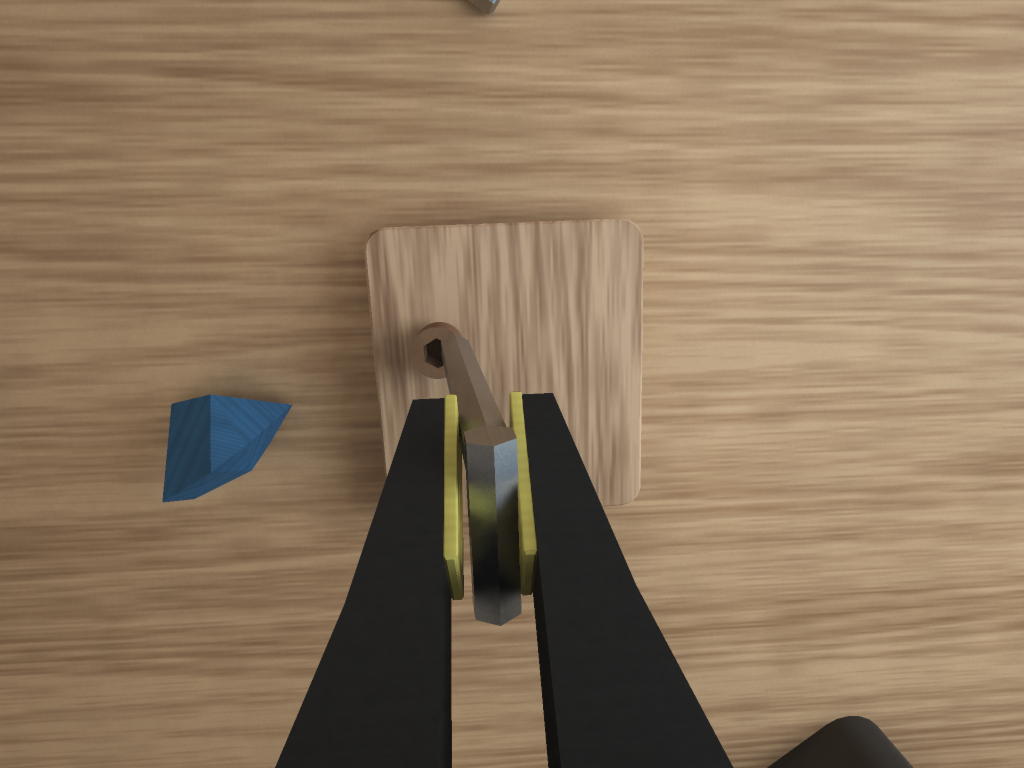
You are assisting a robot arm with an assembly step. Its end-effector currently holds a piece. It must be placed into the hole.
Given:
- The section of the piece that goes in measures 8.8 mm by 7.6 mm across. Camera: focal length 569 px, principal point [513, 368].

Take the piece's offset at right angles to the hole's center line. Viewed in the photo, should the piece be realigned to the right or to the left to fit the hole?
Left
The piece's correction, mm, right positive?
-5.7 mm
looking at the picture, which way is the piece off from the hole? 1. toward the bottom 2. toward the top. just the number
2
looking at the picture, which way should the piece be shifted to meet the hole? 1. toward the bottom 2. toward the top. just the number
1
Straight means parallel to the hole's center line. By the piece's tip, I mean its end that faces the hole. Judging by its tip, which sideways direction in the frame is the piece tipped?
Left
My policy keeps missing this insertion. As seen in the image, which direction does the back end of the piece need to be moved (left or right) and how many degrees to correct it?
Left, 6 degrees
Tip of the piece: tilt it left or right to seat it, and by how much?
Right by 6°
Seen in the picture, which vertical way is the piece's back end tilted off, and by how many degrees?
Down, 3°
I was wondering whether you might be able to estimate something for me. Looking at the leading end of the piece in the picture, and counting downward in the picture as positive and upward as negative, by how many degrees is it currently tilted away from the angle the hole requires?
-3°
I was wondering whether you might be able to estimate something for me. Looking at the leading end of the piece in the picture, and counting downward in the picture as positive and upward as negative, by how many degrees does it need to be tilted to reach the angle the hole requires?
+3°
